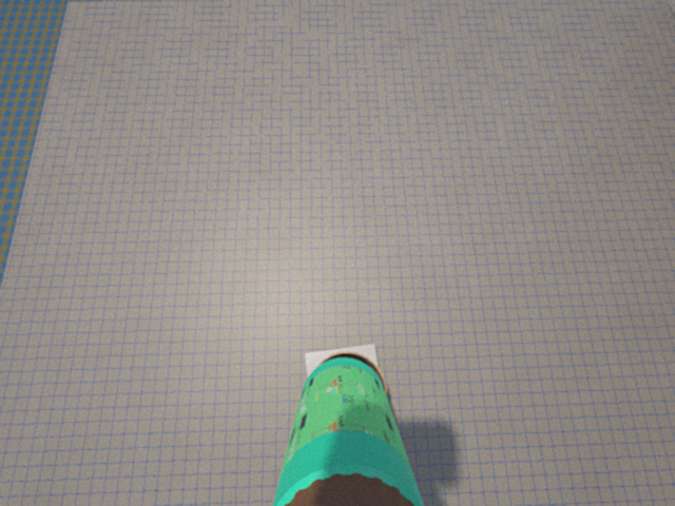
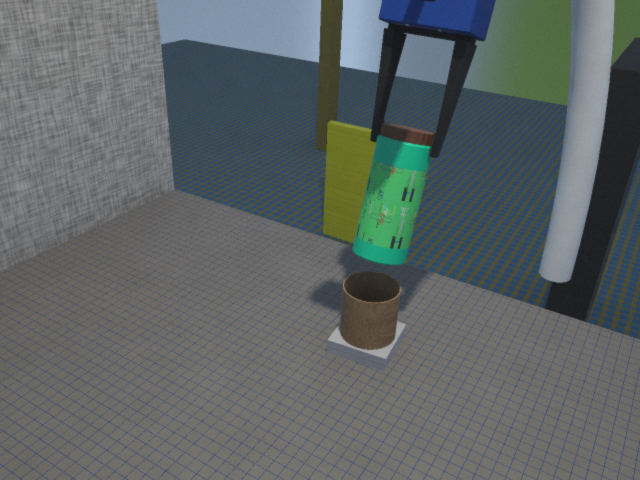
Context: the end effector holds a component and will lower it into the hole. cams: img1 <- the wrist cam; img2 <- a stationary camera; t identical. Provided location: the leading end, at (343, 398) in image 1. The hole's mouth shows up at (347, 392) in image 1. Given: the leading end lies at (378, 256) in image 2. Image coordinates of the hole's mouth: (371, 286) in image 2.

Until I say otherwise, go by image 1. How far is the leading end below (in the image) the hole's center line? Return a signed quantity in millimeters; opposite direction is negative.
-0.2
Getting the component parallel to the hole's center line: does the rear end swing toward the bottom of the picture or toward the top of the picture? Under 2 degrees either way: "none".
up
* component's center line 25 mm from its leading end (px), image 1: (343, 414)
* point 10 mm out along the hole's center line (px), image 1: (347, 393)
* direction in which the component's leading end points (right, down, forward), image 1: [0.00, 0.00, 1.00]
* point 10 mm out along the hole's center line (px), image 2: (372, 279)
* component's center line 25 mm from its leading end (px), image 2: (383, 234)
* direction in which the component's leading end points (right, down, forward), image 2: [-0.20, 0.94, 0.27]
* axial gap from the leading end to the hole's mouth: 41.5 mm
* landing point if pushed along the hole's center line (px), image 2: (375, 287)
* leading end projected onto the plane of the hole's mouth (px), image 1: (341, 392)
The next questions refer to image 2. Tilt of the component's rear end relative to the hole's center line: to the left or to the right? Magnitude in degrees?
8 degrees right
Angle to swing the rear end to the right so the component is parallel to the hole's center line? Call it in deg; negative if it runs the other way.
-8
